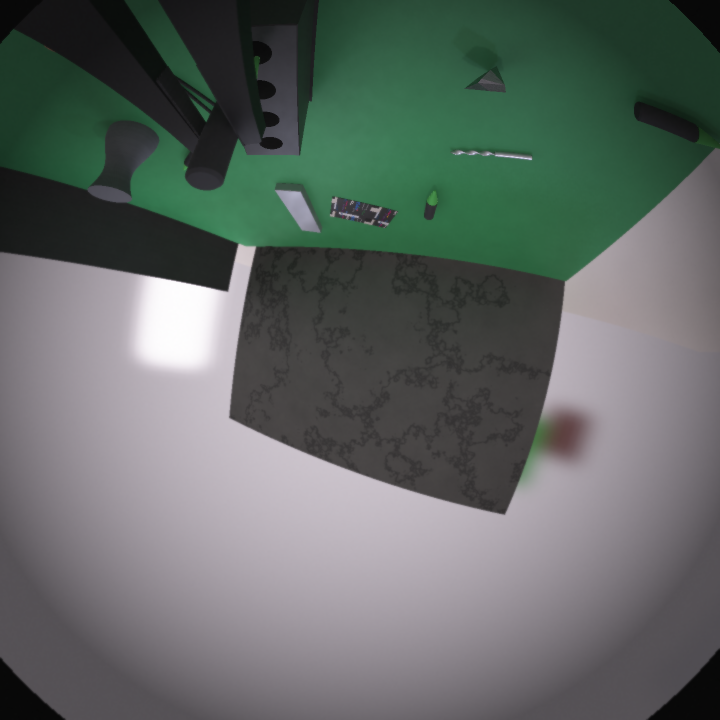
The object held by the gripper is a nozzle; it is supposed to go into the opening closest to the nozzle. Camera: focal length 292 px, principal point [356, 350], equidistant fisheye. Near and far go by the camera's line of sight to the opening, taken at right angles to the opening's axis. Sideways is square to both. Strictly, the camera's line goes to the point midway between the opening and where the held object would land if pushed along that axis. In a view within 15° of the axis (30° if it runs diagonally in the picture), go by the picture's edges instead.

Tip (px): [257, 58]
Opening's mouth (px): [254, 53]
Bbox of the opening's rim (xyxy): [236, 40, 272, 65]
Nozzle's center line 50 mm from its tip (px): [217, 142]
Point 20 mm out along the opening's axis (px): [242, 84]
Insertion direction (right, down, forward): [0.06, -0.99, -0.10]
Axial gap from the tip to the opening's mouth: 1.4 mm
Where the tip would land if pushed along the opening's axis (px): [257, 56]
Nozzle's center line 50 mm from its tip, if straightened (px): [227, 154]
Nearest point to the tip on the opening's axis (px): [253, 55]
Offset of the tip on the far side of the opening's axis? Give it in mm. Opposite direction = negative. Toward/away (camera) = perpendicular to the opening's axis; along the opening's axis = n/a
+1.2
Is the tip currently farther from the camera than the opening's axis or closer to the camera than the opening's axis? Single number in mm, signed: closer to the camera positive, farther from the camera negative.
-1.2
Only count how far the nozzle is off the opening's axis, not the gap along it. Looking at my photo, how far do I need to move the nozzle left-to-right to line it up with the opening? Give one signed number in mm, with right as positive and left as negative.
-1.8 mm
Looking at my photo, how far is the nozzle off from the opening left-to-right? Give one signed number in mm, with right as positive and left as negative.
+1.8 mm
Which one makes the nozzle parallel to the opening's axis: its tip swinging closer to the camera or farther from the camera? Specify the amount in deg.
Closer, 7°
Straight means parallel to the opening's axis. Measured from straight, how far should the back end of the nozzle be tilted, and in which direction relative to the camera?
7°, away from the camera
